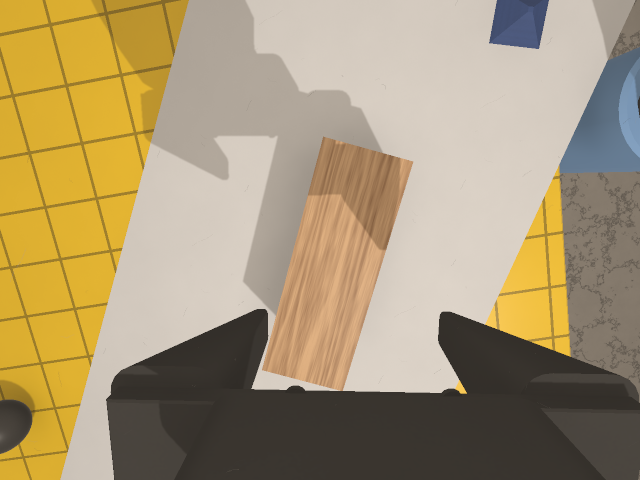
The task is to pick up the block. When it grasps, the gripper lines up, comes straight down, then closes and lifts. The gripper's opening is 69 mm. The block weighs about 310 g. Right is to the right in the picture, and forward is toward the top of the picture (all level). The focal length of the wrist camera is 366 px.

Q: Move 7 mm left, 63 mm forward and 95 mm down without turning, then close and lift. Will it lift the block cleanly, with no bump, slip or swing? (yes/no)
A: no

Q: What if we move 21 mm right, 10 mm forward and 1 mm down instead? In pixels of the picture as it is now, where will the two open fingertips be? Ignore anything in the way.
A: (320, 301) and (492, 303)

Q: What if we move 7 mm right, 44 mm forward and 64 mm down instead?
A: (297, 205) and (421, 206)
